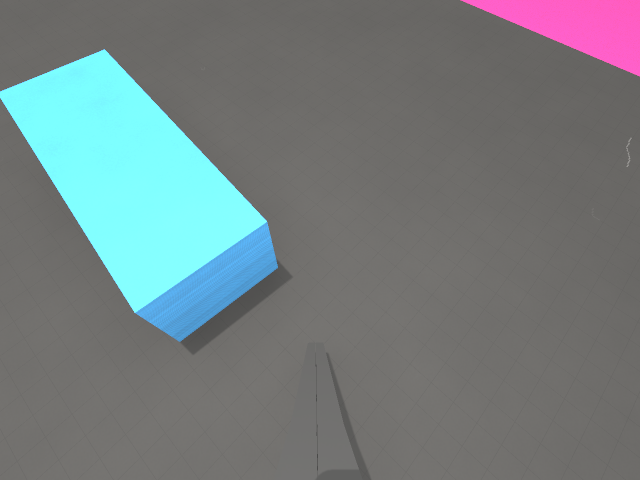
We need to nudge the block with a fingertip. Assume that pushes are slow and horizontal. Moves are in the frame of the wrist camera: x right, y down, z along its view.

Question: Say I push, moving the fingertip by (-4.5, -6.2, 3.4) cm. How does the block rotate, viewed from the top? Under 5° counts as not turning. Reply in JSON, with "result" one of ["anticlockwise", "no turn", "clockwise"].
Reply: {"result": "anticlockwise"}
